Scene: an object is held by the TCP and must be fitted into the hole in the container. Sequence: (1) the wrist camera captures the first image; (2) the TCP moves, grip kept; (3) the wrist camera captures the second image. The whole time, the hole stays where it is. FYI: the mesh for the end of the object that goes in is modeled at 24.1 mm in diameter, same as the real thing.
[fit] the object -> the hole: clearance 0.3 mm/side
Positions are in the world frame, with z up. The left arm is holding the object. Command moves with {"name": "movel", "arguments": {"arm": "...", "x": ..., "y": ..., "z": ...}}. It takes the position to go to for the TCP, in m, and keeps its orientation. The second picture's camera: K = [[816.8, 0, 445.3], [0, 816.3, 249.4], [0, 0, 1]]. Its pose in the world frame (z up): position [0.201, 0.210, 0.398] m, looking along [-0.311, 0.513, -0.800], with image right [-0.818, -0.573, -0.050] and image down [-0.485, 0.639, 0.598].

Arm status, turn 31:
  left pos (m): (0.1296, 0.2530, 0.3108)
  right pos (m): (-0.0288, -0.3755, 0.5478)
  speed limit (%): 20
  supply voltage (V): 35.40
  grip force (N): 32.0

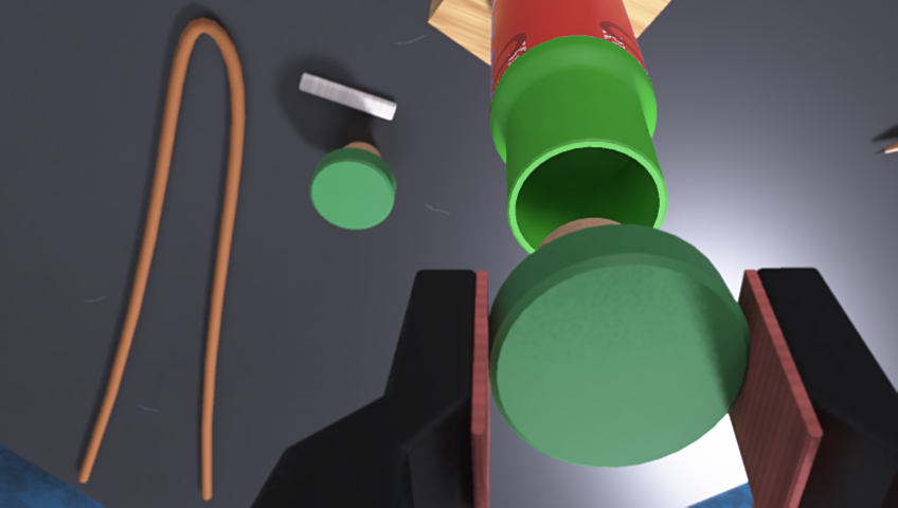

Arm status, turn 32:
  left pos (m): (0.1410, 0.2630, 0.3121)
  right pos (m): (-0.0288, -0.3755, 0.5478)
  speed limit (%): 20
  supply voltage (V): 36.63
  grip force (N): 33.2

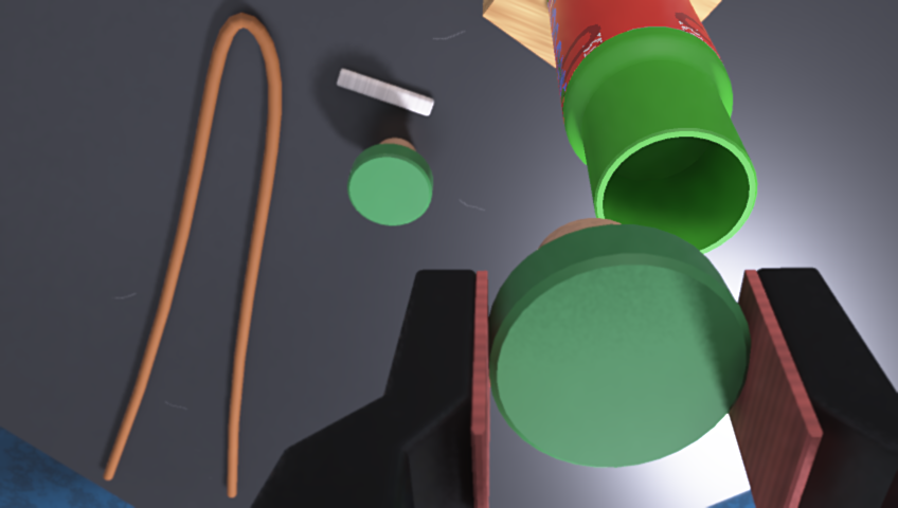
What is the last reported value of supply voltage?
36.63 V

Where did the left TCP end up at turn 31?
(0.1296, 0.2530, 0.3108)

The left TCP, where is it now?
(0.1410, 0.2630, 0.3121)
